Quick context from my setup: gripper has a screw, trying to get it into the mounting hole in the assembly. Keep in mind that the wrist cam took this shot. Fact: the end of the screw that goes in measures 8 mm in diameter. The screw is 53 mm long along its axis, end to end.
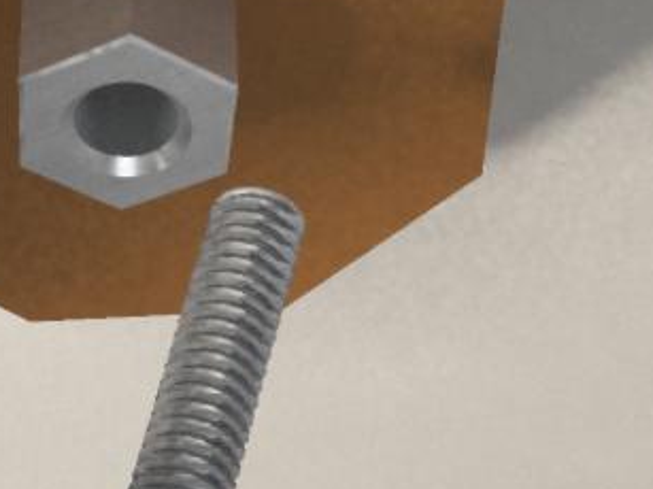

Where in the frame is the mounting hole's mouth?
(125, 130)
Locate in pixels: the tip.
(259, 216)
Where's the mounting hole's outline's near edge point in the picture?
(123, 92)
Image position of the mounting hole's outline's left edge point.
(73, 132)
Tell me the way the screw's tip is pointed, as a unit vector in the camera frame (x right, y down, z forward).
[0.26, -0.86, 0.43]
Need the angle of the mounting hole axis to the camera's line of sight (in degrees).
46
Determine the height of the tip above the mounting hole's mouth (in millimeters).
12.3
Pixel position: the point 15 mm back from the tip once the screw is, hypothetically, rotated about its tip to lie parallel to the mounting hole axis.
(264, 366)
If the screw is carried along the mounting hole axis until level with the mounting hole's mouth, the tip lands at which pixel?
(255, 104)
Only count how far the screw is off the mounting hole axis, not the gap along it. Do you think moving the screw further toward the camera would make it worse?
Yes
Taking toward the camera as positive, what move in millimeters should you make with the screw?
-2.7 mm
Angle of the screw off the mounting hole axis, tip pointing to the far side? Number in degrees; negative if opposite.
-2
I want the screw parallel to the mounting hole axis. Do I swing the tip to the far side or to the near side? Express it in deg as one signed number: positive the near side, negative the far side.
-2
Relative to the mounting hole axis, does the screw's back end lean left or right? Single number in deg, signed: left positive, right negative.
14
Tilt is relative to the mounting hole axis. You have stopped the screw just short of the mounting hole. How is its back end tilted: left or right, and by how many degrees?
Left, 14°
